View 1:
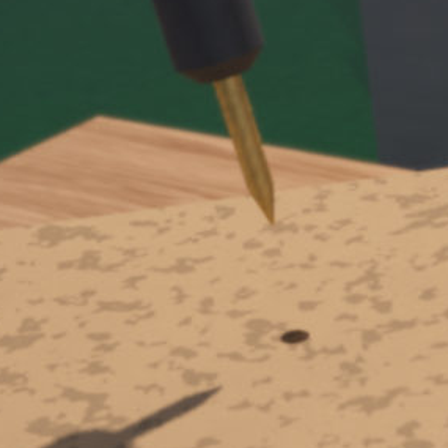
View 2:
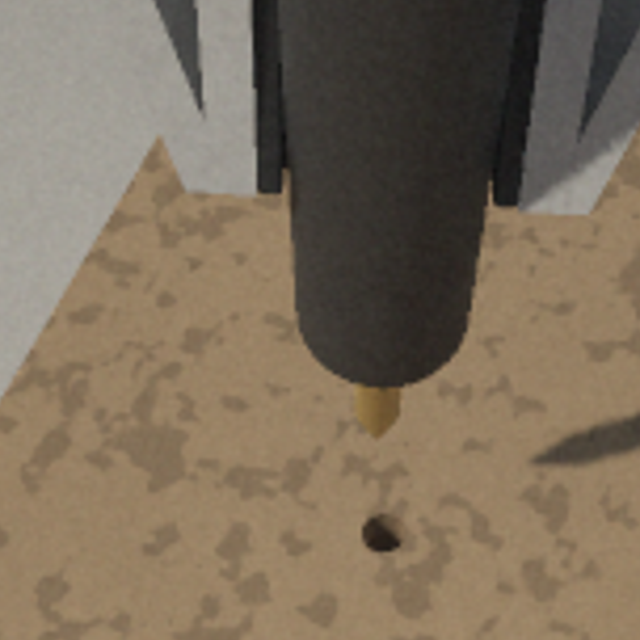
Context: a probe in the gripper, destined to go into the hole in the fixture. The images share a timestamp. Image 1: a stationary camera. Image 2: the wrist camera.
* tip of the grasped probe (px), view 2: (376, 436)
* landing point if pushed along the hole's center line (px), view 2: (389, 538)
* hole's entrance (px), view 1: (294, 336)
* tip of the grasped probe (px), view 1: (272, 224)
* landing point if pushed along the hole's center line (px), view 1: (289, 336)
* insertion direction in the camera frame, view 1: [0.11, 0.90, 0.42]
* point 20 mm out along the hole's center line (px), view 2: (361, 368)
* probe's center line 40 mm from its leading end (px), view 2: (394, 75)
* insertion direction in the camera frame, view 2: [0.05, 0.45, 0.89]
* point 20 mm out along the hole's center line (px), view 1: (269, 162)
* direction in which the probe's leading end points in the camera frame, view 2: [-0.05, 0.26, 0.96]
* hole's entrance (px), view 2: (383, 533)
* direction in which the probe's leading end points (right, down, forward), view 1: [0.28, 0.92, 0.27]
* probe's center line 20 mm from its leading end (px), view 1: (214, 40)

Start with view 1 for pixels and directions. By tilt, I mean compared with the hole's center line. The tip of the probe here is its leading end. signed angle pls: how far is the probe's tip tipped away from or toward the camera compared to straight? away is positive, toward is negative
-9°

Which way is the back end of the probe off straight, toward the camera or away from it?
Away from the camera, by 9°.

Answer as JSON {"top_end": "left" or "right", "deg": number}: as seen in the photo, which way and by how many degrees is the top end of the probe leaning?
{"top_end": "left", "deg": 9}

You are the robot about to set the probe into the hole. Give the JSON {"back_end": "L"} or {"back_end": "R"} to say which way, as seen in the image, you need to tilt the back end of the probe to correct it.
{"back_end": "R"}

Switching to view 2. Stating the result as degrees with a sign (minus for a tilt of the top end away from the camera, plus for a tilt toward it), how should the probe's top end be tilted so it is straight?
-12°

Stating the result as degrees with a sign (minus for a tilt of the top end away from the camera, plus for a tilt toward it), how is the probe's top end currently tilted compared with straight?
+12°

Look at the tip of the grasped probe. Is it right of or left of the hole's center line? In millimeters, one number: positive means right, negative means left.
+0.4
